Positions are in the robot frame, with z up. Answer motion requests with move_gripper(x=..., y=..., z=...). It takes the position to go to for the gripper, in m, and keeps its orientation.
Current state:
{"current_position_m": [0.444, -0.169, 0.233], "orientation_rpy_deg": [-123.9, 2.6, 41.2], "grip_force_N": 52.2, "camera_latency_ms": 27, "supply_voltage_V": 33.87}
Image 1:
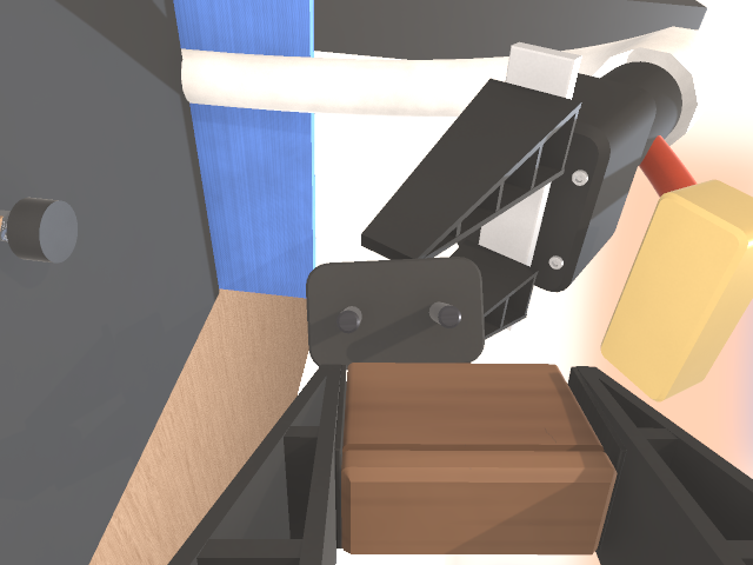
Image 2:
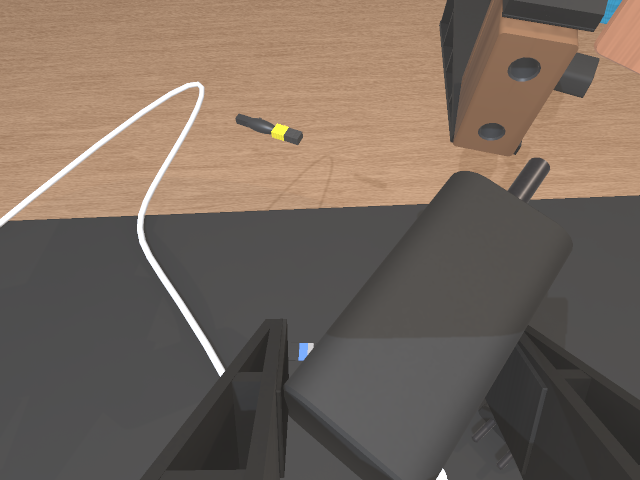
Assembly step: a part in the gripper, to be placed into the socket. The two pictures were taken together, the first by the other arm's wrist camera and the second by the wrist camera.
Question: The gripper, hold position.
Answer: move_gripper(x=0.444, y=-0.169, z=0.233)
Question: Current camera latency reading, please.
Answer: 27 ms
